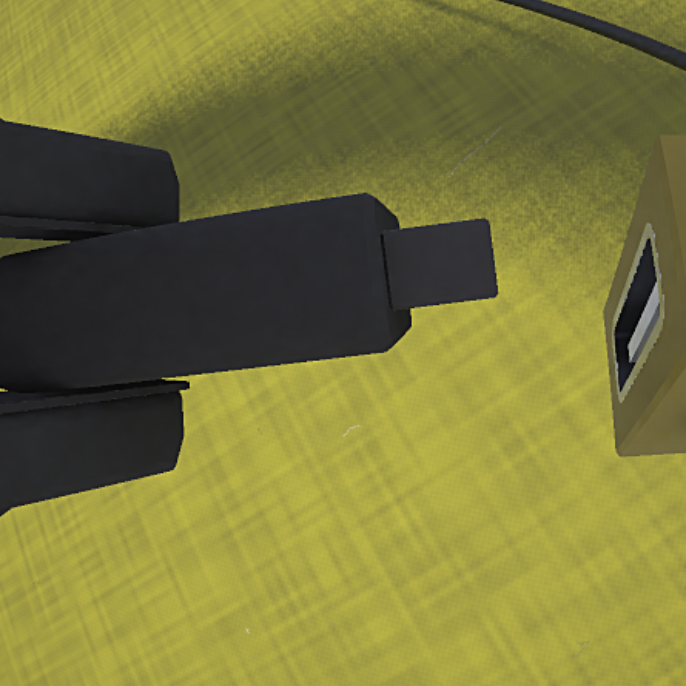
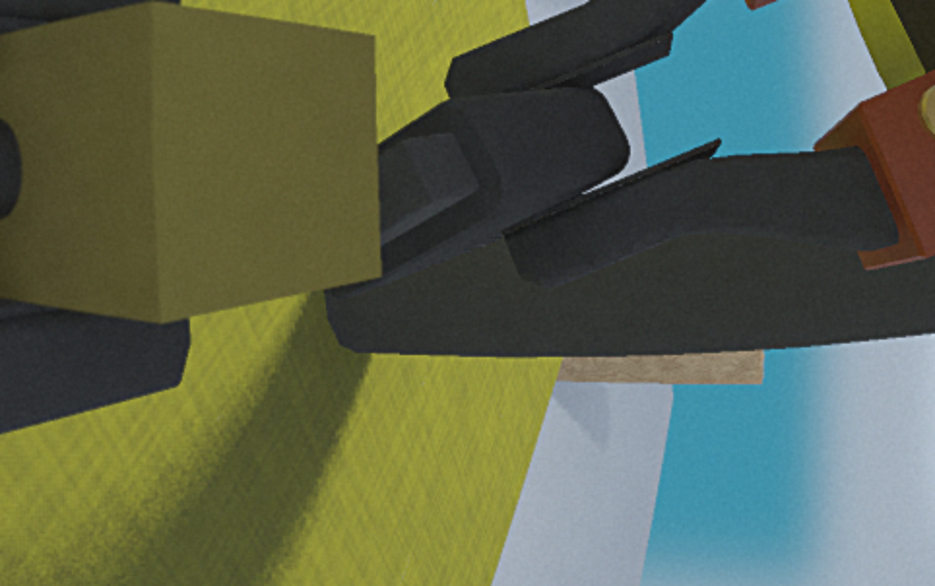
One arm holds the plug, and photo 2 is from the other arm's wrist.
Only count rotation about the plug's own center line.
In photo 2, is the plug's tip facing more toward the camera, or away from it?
Toward

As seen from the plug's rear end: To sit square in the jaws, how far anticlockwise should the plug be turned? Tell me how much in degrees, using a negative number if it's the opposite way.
2

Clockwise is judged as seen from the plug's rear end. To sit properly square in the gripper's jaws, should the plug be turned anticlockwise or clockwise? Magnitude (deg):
2 degrees anticlockwise
